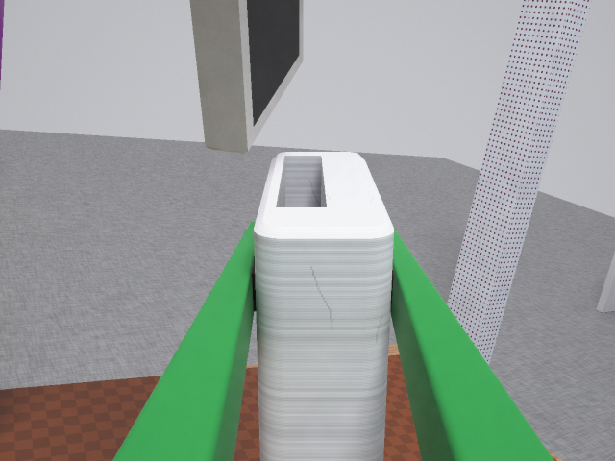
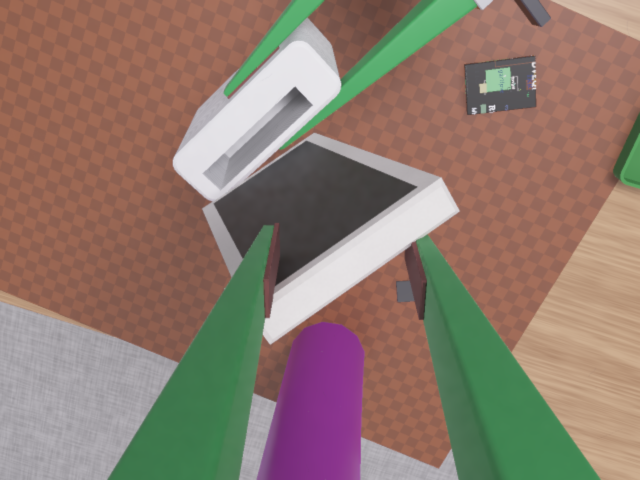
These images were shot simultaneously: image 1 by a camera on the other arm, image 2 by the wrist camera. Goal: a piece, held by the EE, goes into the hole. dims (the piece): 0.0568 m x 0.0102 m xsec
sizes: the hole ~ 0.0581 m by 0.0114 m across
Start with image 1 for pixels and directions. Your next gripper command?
Swing the piece's tail end 18 deg farther from the camera, pivoting on its tip. Turn it 12 deg counterclockwise, as seen from its tail end. Move the piece 11 mm right and 5 mm closer to the camera. Then push it straight in.
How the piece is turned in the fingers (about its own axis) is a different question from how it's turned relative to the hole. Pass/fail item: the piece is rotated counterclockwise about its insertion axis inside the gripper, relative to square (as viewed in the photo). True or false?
True
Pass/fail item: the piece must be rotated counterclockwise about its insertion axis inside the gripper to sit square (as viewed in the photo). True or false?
False
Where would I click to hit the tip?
(260, 102)
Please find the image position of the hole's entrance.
(302, 177)
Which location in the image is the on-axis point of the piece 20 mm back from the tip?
(257, 27)
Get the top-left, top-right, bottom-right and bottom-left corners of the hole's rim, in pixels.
(284, 155), (321, 155), (326, 207), (275, 207)
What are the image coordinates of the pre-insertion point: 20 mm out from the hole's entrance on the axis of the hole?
(302, 101)
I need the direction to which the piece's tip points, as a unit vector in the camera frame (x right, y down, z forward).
[0.00, 0.80, 0.59]
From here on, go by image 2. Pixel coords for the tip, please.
(264, 179)
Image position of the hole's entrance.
(256, 140)
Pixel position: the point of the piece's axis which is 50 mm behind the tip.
(289, 201)
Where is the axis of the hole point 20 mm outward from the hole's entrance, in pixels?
(253, 155)
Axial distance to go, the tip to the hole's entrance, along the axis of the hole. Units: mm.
19 mm
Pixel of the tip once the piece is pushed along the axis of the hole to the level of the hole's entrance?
(266, 163)
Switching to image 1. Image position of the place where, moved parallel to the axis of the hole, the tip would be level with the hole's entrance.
(262, 173)
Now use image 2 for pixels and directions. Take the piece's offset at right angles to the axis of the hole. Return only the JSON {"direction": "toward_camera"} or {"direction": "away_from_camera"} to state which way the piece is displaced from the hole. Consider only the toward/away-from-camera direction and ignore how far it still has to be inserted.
{"direction": "away_from_camera"}
